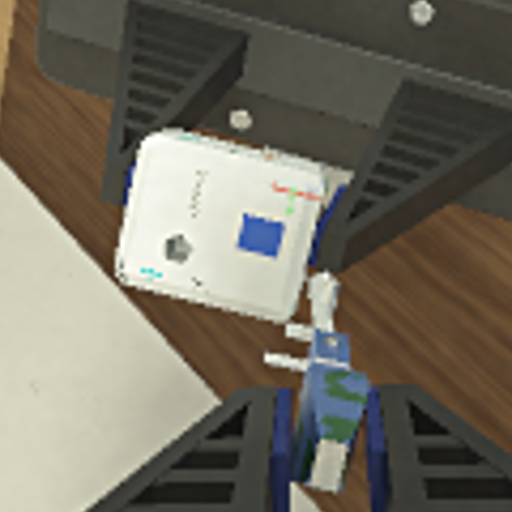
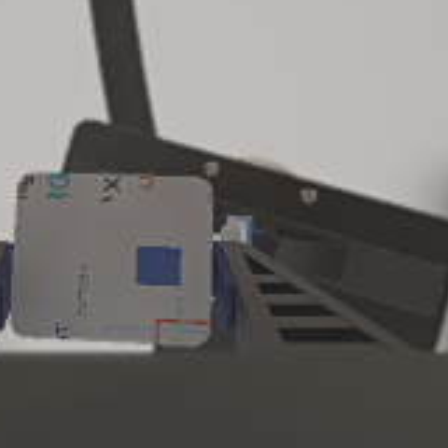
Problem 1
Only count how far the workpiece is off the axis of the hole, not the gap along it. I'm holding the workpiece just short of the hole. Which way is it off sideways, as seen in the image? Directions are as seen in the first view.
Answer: Right.
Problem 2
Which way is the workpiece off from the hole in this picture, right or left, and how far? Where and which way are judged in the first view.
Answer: Right, 23.4 mm
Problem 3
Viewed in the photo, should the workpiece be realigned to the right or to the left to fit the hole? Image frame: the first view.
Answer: Left
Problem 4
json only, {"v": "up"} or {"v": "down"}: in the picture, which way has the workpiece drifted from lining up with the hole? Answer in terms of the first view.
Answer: {"v": "down"}
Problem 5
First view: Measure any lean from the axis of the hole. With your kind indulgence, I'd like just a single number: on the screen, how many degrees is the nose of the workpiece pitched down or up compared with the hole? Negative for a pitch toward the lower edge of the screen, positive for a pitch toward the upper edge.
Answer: +2°
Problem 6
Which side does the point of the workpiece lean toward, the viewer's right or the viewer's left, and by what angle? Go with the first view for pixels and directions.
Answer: The viewer's left, 4°
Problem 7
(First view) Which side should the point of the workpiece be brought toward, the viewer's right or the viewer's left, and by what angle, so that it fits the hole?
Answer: The viewer's right, 4°
